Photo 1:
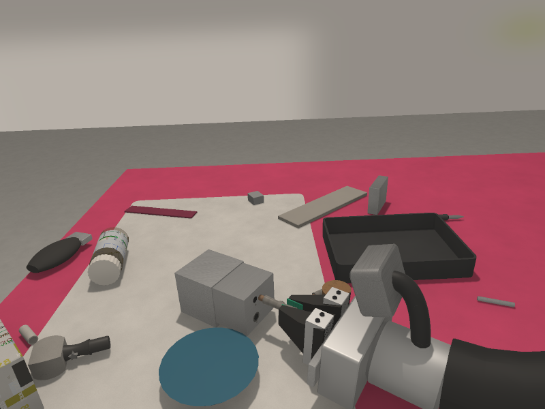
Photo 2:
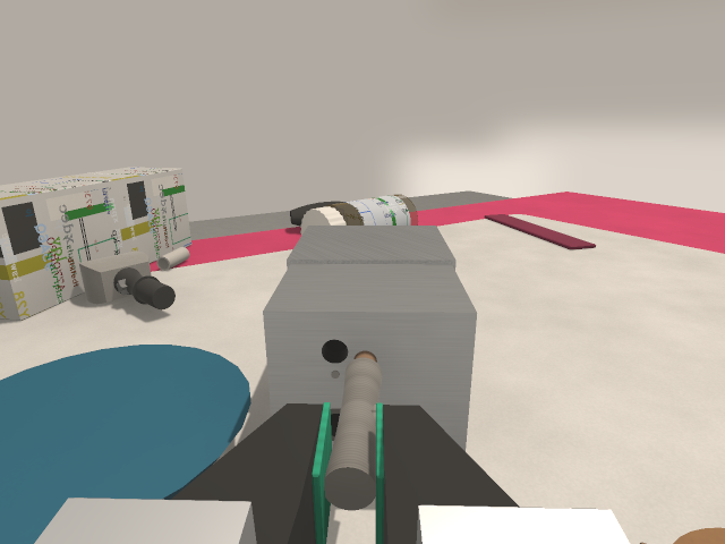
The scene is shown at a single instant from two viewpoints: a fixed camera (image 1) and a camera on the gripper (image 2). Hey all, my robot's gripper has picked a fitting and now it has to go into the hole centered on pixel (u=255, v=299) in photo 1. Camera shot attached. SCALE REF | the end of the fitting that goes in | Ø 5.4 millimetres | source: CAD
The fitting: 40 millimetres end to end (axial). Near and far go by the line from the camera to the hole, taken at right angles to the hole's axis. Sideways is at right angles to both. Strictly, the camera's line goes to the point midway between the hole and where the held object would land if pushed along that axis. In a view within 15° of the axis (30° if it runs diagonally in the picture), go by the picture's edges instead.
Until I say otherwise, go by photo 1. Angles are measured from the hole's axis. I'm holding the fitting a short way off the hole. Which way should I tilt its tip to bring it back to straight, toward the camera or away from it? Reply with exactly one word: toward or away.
toward

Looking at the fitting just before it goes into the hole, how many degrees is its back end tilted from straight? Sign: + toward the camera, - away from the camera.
+2°

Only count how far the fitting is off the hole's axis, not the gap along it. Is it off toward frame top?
Yes

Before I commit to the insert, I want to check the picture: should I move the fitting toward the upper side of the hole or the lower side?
Move it toward the lower side in the picture.

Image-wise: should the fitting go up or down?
Down

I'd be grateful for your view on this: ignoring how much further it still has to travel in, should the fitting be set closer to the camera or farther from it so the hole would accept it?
closer

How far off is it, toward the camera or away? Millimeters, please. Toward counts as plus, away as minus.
-6.6 mm

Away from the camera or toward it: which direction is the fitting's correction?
Toward the camera.

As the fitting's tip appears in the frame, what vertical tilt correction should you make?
Tip tilted down

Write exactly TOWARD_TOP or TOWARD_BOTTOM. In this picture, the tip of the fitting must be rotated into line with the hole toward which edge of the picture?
TOWARD_BOTTOM
